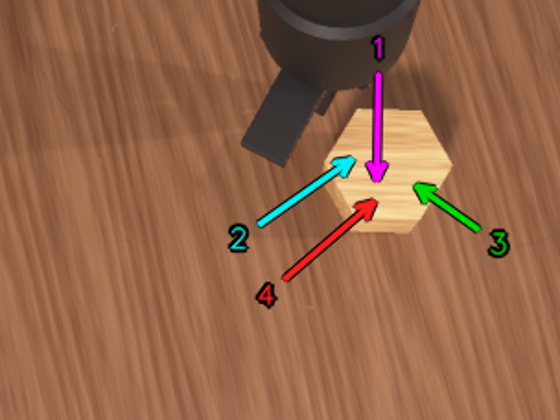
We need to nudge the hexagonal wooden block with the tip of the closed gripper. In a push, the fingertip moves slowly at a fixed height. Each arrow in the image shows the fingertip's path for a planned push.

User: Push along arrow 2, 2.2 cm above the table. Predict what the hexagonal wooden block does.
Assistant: It slides, and turns clockwise by about 30° (seen from above).
